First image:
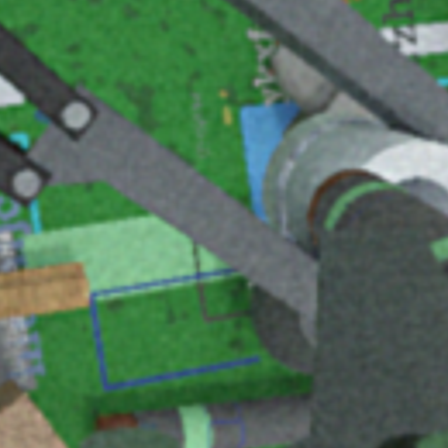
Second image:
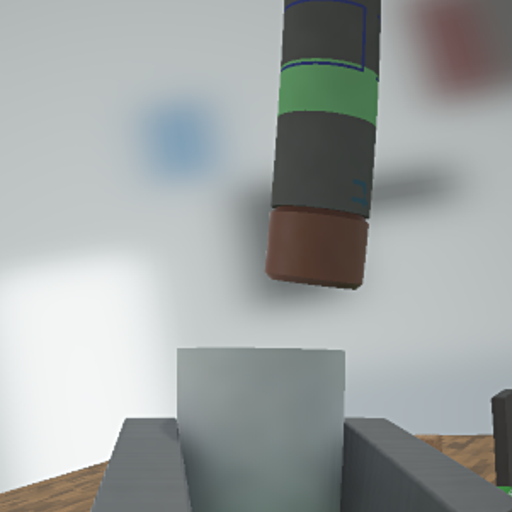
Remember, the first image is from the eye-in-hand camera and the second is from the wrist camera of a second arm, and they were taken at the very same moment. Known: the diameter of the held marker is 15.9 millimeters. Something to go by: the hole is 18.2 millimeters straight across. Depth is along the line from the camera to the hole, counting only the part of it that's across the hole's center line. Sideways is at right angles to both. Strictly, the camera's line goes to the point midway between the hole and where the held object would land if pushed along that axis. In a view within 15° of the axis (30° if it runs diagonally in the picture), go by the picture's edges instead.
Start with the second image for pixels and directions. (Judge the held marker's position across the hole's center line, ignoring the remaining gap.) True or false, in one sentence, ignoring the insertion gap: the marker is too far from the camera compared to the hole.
False, it is not too far from the camera.
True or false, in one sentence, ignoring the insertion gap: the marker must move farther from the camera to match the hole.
True, it must move farther from the camera.
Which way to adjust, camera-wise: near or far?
Far.
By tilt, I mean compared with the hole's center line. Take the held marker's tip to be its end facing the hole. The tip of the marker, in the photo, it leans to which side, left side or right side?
left
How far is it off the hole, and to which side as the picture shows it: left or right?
8.9 mm to the right
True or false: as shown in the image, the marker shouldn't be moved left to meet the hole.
False
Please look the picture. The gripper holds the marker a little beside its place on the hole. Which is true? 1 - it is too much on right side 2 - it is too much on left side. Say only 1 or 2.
1
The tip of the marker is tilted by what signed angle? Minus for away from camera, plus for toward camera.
-9°
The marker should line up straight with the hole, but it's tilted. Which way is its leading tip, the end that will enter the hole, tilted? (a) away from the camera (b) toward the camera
a
